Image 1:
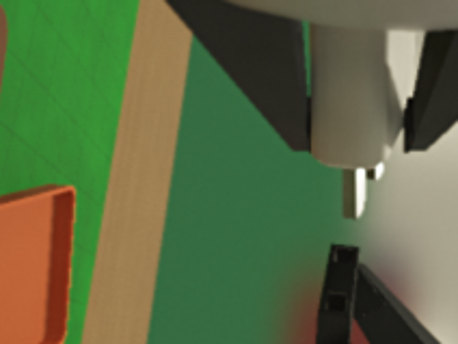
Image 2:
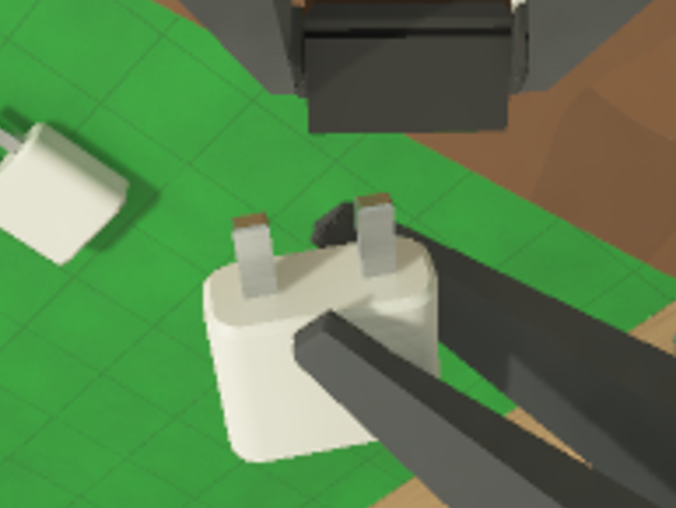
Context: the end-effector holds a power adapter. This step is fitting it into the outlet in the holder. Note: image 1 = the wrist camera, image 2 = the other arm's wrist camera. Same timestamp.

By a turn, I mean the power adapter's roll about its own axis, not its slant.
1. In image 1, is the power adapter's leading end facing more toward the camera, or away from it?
Away
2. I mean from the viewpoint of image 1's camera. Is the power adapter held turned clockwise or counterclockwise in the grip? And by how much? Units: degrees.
Clockwise, 16°
